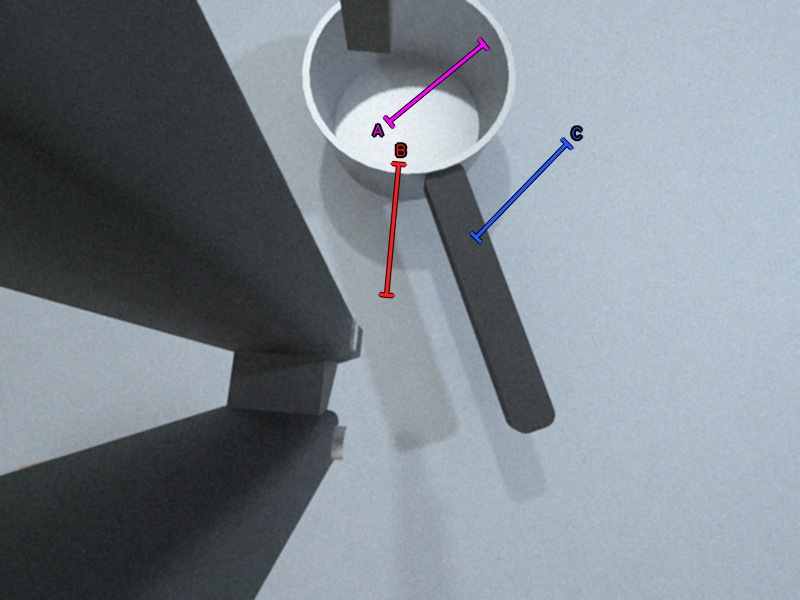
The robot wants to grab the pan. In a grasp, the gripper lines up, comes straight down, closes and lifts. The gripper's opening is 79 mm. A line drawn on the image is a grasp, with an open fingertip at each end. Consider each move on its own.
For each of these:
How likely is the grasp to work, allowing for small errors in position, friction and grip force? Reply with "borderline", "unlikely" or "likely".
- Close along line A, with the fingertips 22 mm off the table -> likely
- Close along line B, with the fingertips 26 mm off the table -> likely
